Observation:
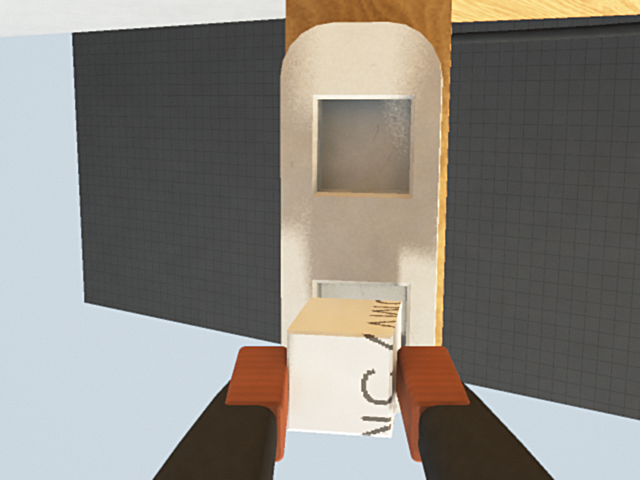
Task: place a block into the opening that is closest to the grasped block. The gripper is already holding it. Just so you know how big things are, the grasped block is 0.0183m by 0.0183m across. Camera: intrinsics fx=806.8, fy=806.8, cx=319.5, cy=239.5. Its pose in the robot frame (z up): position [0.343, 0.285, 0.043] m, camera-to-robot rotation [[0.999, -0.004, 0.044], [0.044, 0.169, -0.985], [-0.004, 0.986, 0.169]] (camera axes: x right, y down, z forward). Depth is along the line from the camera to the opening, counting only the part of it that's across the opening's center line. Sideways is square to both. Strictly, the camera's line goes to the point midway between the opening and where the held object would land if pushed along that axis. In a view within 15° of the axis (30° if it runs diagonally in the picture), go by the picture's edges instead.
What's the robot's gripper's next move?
It's lined up and straight, so slide it straight in.
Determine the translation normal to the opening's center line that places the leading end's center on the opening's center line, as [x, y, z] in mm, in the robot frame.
[0.0, 0.0, -0.1]
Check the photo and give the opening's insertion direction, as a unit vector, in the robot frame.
[0.20, -0.98, 0.00]
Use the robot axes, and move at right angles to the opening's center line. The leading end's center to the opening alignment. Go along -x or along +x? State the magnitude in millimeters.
0.0 mm
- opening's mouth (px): (360, 329)
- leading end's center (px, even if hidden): (355, 342)
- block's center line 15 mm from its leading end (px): (345, 366)
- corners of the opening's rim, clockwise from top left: (316, 283), (406, 287), (404, 375), (315, 370)
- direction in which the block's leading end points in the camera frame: [0.16, -0.17, 0.97]
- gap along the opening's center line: 9.6 mm
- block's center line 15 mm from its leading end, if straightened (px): (345, 366)
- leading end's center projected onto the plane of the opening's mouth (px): (360, 329)
